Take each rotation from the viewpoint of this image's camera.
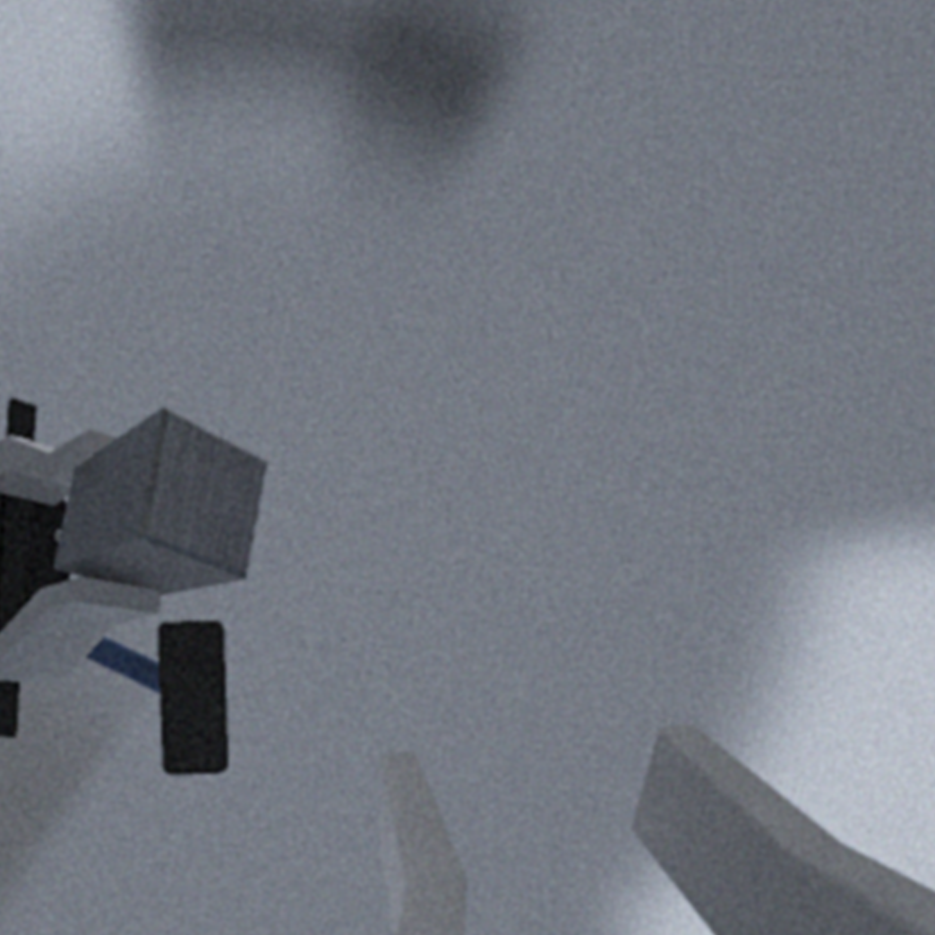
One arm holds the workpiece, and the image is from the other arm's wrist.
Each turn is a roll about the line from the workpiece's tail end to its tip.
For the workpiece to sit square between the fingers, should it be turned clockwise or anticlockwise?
anticlockwise

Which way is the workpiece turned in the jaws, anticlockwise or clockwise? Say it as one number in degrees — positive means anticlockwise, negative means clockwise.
-8

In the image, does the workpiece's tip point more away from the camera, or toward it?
toward
